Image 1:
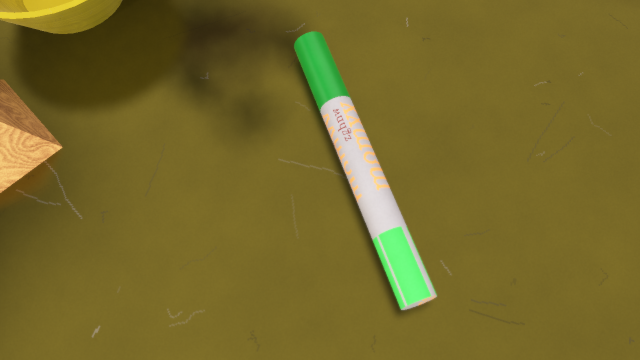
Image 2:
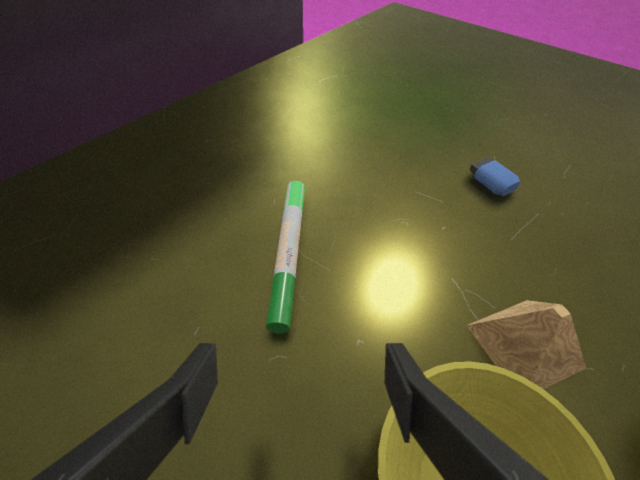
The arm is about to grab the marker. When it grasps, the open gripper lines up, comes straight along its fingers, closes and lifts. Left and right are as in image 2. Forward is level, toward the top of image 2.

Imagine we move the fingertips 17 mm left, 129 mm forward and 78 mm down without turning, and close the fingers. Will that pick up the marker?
Yes

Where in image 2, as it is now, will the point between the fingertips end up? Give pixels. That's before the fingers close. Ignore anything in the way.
(288, 239)

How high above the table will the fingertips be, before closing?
13 mm

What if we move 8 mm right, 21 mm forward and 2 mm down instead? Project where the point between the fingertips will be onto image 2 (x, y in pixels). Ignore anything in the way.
(322, 317)

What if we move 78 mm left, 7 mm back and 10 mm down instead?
(105, 388)
